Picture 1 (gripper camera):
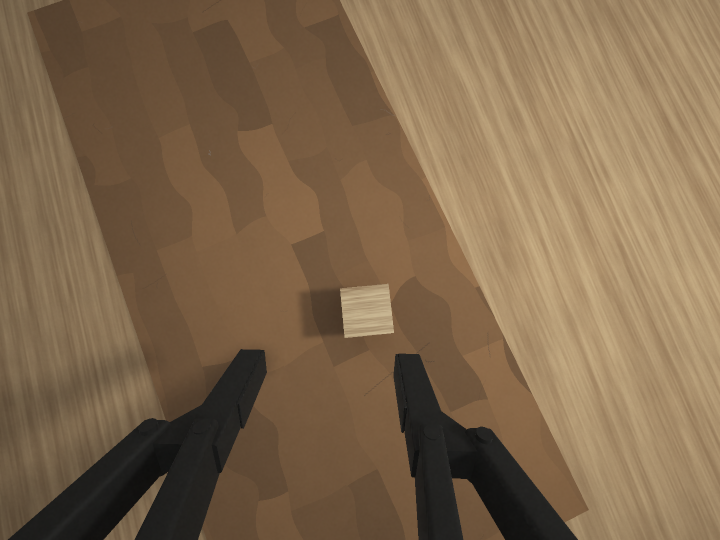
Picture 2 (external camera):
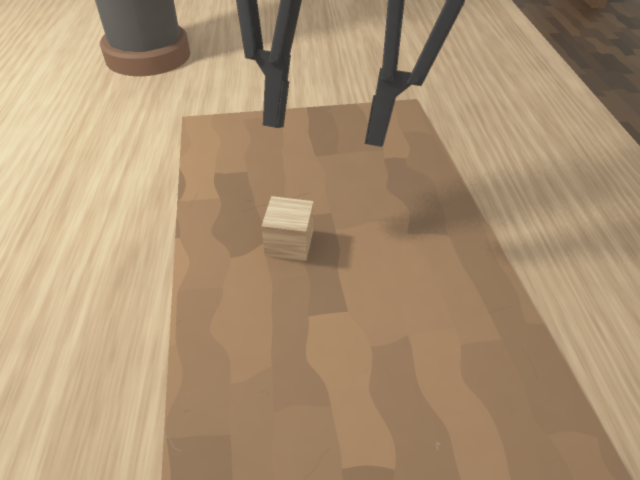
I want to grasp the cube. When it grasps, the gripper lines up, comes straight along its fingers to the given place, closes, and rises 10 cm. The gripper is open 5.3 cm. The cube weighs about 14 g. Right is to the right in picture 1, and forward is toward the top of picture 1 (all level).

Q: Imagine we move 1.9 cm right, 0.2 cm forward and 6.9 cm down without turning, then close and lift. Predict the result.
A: A finger catches its edge, and pushes it aside.
